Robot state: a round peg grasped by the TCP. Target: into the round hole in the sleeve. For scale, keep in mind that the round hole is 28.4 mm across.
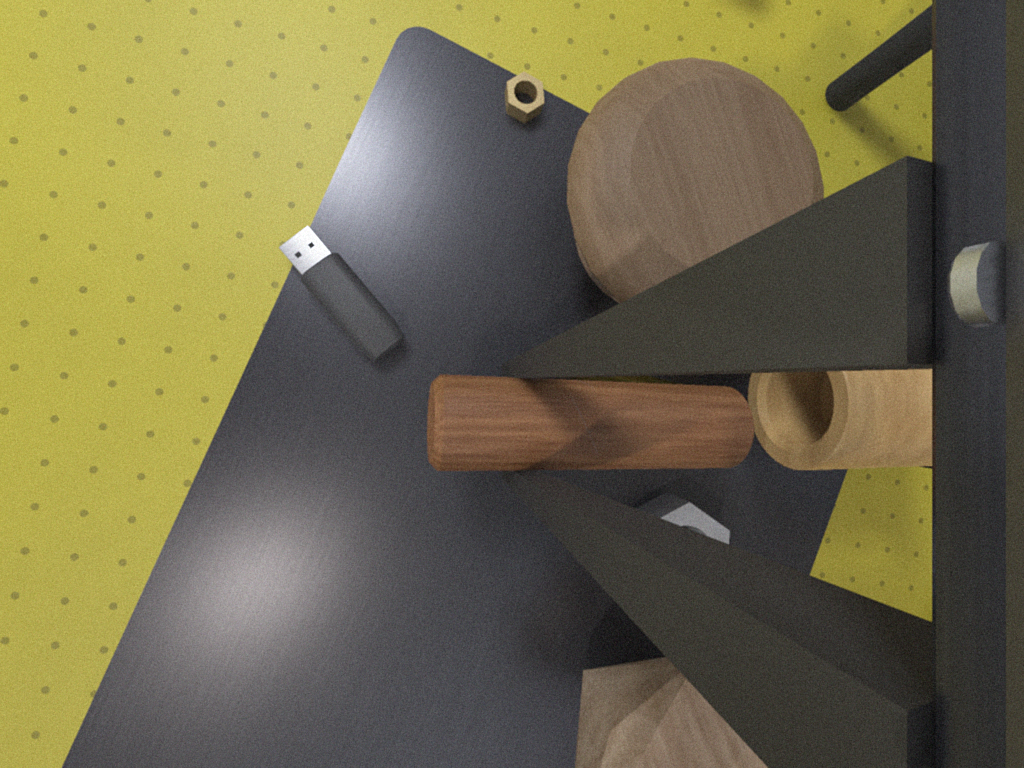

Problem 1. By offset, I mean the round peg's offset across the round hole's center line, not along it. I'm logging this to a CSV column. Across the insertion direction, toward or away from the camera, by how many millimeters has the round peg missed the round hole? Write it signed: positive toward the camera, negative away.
-4
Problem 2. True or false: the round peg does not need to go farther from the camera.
True
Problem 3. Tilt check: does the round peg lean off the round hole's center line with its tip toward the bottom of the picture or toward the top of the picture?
down
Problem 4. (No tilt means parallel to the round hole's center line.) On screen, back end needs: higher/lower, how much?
Lower, 2°
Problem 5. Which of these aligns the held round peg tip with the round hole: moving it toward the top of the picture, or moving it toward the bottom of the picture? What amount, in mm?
up, 8 mm
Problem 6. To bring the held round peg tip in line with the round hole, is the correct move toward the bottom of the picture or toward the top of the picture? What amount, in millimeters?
up, 8 mm
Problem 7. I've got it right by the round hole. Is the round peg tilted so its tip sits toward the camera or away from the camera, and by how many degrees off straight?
Tip away from the camera, 7°
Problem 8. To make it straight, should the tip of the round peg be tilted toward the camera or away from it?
The tip should be tilted 7° toward the camera.
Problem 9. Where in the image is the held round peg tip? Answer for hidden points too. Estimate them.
[728, 427]
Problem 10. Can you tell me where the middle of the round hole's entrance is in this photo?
[791, 400]
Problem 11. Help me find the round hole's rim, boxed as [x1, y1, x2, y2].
[761, 354, 827, 446]
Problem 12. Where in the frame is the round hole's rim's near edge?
[828, 398]
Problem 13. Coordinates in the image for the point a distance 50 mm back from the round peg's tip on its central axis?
[579, 424]
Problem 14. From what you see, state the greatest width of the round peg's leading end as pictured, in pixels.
68 px
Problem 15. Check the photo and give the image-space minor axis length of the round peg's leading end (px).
47 px
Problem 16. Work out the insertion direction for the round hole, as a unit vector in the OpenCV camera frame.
[0.99, 0.00, 0.15]
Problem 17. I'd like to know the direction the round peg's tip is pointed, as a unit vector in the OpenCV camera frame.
[0.96, 0.04, 0.26]
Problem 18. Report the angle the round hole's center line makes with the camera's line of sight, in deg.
51 deg
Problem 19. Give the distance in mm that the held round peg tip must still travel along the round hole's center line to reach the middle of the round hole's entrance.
19 mm
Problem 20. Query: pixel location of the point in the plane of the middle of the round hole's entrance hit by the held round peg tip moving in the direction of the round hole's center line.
[783, 426]
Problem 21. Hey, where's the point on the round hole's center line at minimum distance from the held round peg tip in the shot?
[735, 400]
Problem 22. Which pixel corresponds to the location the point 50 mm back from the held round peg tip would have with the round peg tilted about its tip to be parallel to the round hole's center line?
[573, 429]
